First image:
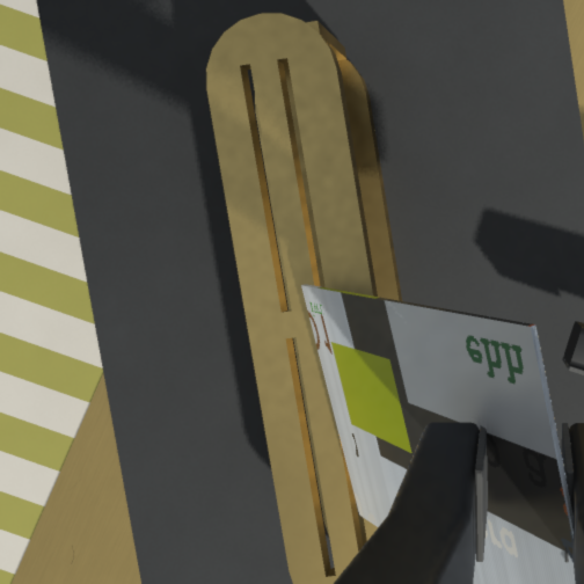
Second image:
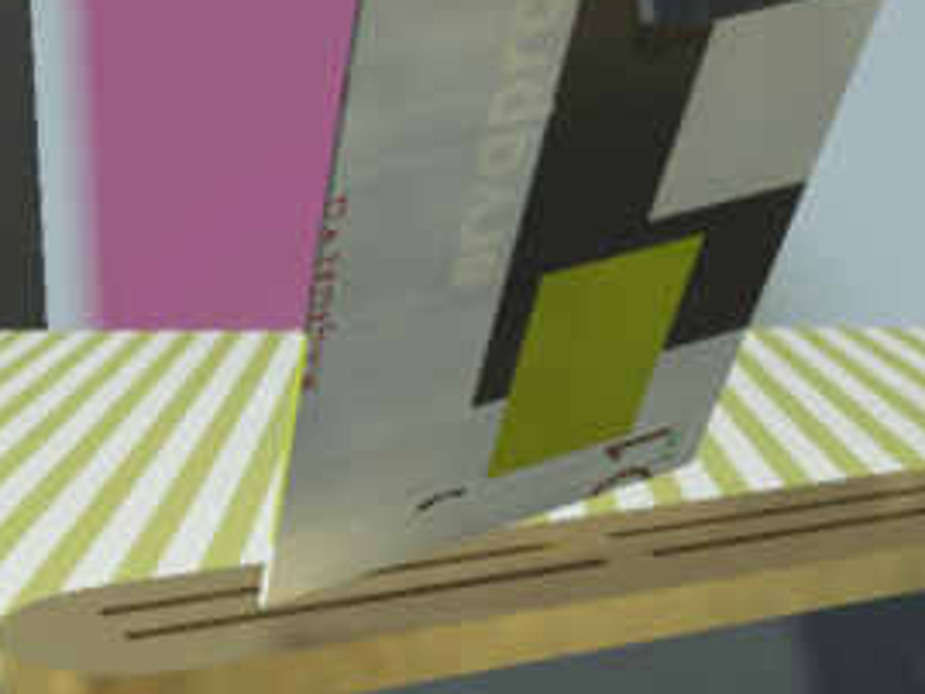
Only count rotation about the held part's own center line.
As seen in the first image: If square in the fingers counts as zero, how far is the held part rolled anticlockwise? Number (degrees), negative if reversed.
14
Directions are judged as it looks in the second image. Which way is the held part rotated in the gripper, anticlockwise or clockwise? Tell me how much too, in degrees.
Anticlockwise, 14°
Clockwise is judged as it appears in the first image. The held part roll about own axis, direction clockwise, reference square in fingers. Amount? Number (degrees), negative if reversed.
-14
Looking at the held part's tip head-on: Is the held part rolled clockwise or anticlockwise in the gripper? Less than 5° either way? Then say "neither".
Clockwise
